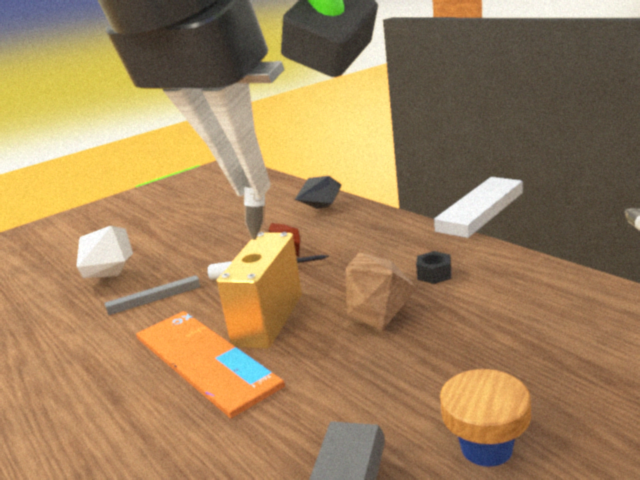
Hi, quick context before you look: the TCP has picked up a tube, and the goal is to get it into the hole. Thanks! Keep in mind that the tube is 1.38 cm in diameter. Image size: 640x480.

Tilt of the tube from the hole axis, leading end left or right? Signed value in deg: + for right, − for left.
-11
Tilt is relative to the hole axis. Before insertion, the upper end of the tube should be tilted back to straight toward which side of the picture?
Left
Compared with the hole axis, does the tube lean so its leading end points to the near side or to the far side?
near side
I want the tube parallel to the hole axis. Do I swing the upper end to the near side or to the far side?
near side
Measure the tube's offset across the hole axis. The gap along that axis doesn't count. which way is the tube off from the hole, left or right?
right
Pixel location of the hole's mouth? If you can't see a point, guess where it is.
x=251, y=258
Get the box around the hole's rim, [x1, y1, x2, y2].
[241, 253, 262, 263]
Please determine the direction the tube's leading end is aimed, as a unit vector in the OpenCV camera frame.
[-0.03, 0.97, 0.25]
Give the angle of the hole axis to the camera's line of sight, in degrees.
65
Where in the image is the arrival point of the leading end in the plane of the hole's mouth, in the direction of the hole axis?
x=257, y=257
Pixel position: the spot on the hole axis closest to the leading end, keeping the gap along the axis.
x=248, y=240
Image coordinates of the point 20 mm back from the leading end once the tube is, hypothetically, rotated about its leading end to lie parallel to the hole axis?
x=249, y=212
